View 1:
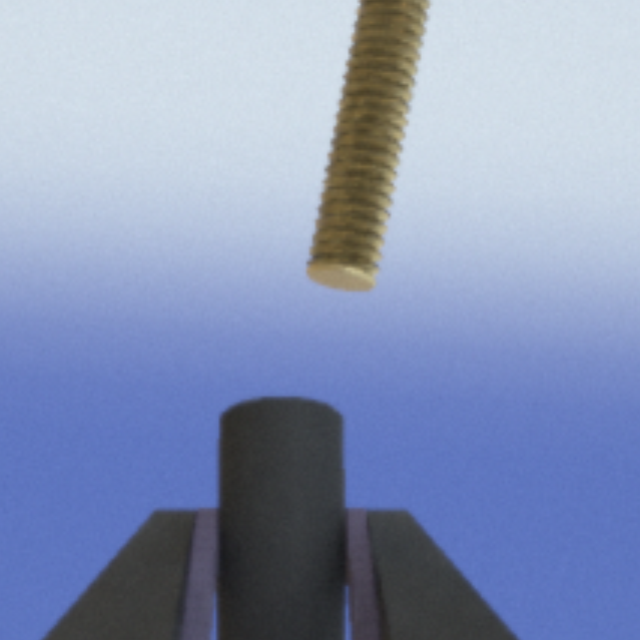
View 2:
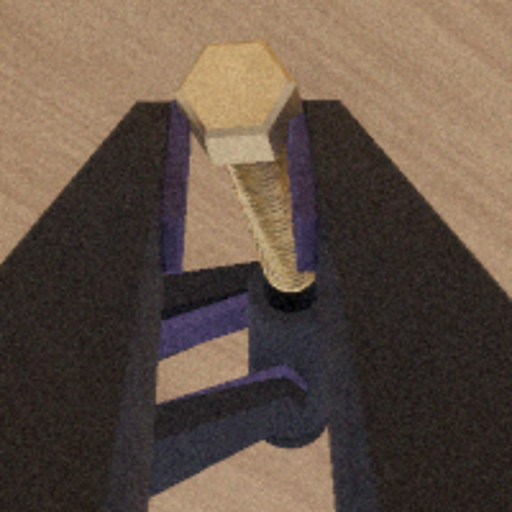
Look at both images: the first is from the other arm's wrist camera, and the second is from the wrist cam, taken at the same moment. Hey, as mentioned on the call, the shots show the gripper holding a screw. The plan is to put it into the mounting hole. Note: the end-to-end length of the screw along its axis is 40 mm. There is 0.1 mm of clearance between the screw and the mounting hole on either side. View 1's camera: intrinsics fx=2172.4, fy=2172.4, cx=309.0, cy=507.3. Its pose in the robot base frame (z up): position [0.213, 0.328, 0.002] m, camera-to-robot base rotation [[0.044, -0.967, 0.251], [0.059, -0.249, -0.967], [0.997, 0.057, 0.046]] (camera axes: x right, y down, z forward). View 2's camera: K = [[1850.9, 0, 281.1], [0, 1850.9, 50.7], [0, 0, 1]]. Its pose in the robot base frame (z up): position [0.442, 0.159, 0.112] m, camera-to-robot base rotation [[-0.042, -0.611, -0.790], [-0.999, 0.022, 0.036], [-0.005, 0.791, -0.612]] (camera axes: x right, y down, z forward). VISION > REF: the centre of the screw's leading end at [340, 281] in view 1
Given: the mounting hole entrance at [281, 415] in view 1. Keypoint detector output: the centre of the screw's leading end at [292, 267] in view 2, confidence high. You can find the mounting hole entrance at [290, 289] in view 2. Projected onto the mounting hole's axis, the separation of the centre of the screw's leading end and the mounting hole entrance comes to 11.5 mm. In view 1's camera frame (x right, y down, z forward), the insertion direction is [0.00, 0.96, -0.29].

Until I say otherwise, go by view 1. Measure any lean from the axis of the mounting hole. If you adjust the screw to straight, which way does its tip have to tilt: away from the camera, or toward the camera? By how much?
Toward the camera, 7.0 degrees

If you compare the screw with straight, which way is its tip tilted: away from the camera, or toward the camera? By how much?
Away from the camera, 7.0 degrees

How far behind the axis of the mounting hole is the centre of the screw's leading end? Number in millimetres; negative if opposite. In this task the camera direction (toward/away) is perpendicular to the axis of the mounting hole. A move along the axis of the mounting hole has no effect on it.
0

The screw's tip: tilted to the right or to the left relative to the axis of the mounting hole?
Left

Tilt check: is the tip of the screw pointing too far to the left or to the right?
left

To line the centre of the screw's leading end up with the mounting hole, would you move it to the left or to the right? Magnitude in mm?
Left, 5 mm

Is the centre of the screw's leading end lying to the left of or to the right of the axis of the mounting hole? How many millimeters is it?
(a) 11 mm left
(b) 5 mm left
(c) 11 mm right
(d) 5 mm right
d
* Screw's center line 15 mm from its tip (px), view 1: [374, 105]
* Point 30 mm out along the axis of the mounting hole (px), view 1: [282, 71]
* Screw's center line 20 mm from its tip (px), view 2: [265, 185]
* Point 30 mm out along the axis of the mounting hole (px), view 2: [292, 123]
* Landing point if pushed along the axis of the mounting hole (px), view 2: [291, 325]
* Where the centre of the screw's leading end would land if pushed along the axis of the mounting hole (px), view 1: [341, 417]

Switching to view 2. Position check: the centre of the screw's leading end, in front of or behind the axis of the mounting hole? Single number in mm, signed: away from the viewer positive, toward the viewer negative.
-5

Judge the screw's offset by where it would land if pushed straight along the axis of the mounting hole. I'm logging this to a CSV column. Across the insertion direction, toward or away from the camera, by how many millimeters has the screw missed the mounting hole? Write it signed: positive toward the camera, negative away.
5
